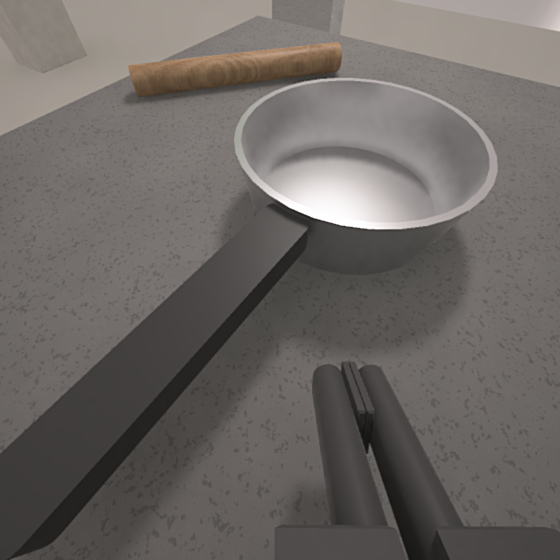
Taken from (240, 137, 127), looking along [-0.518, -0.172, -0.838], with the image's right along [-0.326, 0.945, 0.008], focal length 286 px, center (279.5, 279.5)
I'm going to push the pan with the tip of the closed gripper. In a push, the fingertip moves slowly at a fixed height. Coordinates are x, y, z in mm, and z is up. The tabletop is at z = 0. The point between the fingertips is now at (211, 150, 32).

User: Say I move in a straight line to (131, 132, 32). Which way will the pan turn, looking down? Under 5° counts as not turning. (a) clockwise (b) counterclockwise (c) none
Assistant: c

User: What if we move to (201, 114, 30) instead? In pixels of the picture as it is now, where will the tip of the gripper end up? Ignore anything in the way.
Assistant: (253, 320)

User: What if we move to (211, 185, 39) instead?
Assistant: (473, 415)

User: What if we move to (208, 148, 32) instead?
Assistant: (341, 369)

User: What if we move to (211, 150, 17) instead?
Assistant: (337, 390)
